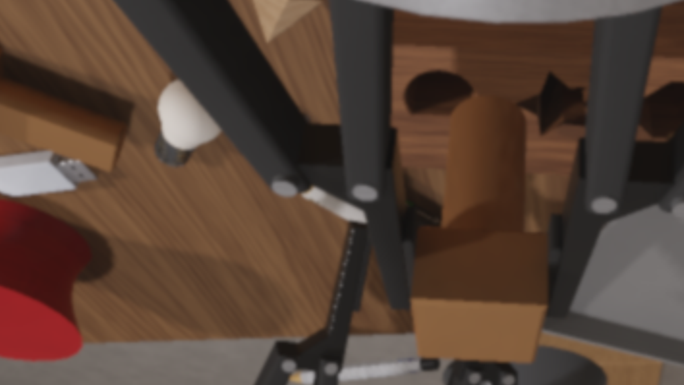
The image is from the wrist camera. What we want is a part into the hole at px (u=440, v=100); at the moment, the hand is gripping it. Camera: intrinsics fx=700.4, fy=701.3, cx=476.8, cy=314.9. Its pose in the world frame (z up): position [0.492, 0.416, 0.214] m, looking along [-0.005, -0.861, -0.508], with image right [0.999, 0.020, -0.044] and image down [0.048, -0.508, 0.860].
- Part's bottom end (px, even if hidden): x=488, y=121
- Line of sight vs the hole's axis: 42.7 degrees
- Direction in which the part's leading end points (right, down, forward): [0.05, -0.89, 0.46]
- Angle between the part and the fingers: 90.0 degrees
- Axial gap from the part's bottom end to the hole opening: 14 mm
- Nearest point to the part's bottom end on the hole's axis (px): x=437, y=135
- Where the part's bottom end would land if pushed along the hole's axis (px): x=490, y=86
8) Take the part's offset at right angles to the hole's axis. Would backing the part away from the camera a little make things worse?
No
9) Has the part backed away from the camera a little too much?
No
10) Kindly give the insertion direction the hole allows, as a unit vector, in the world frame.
[0.00, 0.00, -1.00]
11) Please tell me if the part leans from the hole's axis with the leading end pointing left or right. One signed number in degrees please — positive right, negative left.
0.0
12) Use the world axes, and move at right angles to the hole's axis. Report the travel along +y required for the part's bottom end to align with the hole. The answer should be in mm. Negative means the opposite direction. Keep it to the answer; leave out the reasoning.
-6
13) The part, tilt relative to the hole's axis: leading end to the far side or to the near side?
Near side
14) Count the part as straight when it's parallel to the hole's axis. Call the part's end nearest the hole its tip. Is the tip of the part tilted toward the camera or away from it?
toward
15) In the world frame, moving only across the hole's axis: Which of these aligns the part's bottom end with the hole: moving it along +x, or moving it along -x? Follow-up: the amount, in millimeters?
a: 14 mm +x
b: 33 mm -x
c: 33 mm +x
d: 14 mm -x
d
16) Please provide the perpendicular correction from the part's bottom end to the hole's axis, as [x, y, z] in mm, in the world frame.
[-14.5, -6.0, 0.0]
